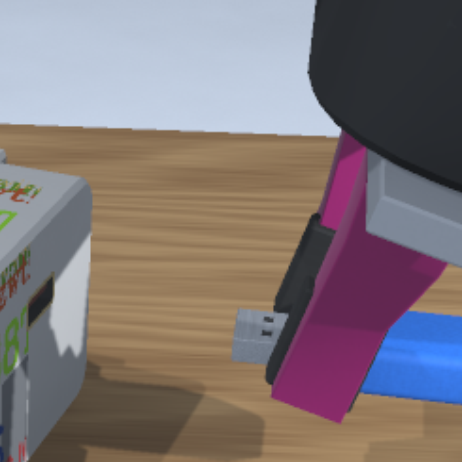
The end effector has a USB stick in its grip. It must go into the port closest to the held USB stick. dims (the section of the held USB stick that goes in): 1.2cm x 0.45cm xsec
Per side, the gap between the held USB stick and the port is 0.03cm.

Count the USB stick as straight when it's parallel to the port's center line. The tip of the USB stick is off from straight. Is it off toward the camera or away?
toward
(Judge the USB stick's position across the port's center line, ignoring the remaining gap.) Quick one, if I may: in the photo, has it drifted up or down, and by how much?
Up, 0.9 mm
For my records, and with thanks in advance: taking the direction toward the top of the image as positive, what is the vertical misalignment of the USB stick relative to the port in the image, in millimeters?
+0.9 mm
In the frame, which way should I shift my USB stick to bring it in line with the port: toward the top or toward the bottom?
bottom
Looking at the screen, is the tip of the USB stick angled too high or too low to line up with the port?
Too low
